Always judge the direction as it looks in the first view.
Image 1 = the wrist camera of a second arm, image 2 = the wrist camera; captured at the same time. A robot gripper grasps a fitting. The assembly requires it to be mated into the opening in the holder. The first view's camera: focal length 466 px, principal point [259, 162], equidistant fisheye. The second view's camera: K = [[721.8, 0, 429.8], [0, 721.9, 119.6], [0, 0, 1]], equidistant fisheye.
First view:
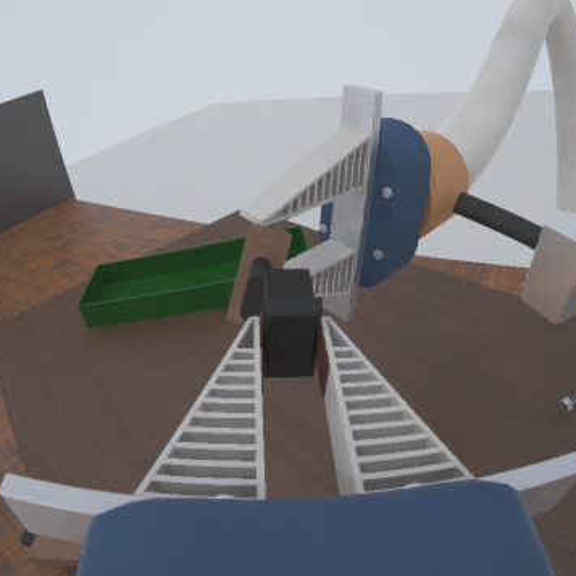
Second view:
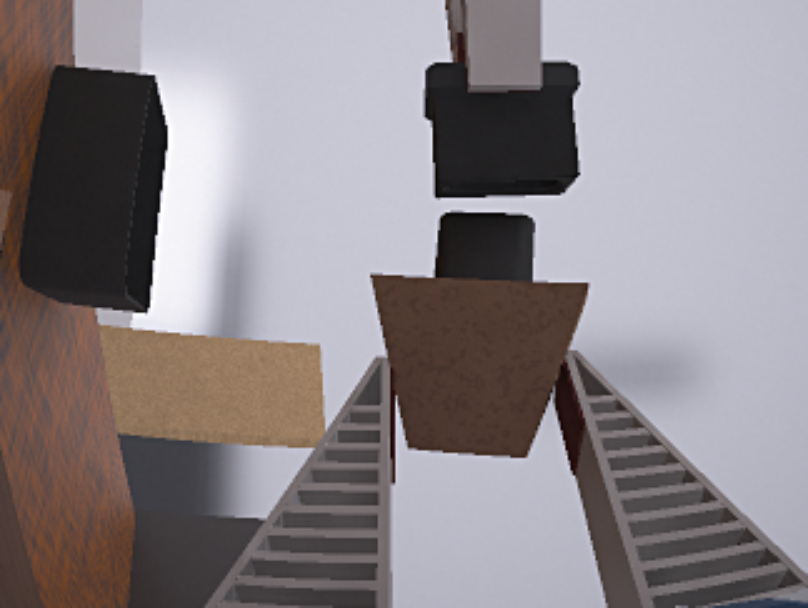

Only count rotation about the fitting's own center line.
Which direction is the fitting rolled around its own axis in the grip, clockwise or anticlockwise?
Clockwise
